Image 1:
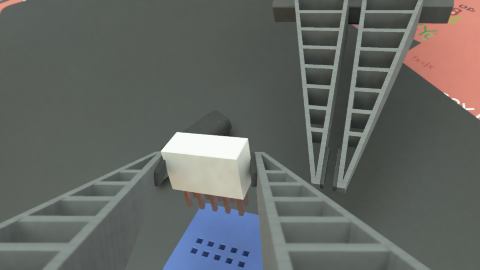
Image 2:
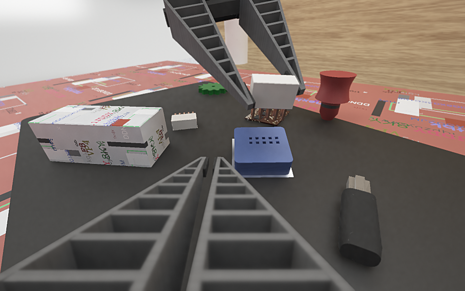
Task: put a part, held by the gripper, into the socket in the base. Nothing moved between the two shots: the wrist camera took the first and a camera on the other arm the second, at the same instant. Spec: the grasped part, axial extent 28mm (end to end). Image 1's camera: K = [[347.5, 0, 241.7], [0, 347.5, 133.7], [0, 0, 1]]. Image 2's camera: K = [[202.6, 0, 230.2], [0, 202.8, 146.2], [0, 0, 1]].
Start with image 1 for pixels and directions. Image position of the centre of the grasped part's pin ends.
(218,204)
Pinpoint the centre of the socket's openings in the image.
(219,251)
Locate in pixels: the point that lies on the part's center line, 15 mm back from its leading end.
(210,173)
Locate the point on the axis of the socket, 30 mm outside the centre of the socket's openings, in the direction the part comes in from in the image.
(211,198)
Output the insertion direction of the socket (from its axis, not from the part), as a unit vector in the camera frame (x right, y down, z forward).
[0.05, 0.82, 0.57]
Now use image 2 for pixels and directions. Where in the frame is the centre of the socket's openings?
(264,140)
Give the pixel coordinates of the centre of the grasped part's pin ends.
(266,117)
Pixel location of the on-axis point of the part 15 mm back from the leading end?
(271,97)
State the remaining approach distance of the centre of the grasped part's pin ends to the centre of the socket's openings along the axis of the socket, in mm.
24 mm
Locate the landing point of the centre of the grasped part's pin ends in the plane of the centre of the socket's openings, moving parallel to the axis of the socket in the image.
(263,142)
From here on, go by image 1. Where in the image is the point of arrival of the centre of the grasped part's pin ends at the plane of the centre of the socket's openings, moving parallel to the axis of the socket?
(223,246)
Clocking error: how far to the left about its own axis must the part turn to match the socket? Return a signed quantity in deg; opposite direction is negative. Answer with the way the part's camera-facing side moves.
1
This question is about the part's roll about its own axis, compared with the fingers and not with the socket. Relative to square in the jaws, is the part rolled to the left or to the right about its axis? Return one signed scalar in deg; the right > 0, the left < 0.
-19
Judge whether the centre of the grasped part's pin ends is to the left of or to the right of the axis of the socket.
right
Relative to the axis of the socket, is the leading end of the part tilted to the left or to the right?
right
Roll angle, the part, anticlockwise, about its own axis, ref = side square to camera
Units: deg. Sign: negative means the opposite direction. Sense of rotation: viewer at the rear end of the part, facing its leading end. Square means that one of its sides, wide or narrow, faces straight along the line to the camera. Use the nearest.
-31
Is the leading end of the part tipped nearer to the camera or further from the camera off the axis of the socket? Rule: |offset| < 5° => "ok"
ok
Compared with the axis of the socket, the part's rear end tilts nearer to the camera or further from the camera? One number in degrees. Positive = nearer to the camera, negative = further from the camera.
-2
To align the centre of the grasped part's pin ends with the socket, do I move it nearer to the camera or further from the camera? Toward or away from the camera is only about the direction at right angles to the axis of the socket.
nearer
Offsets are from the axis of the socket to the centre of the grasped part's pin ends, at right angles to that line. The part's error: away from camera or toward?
Away from the camera.
